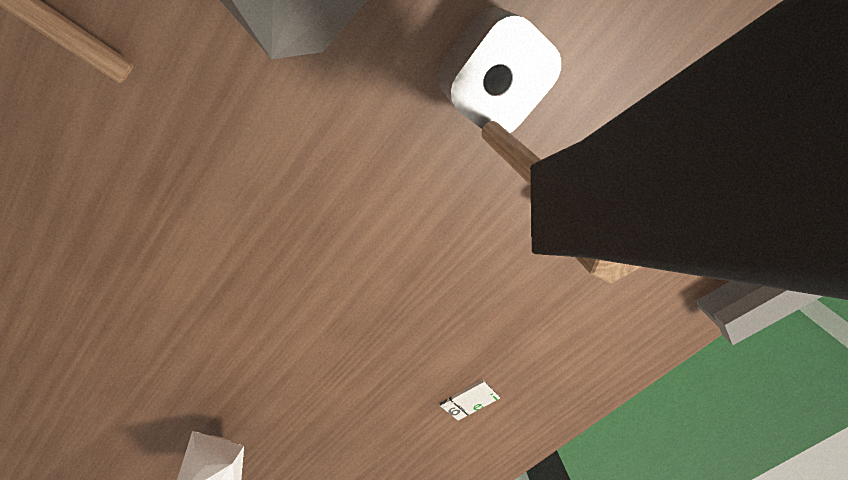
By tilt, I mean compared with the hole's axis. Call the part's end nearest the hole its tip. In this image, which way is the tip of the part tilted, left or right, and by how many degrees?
Left, 7 degrees

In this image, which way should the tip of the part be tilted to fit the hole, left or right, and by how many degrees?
Right, 7 degrees

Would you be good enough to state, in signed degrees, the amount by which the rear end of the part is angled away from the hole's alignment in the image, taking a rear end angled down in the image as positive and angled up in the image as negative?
+2°

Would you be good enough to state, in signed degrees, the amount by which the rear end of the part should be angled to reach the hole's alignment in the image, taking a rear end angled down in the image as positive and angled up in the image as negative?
-2°

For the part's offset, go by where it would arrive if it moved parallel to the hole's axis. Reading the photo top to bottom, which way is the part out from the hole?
Toward the bottom

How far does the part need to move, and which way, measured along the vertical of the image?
15 mm toward the top

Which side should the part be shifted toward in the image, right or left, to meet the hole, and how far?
Right, 2 mm

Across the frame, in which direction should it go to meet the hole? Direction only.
right
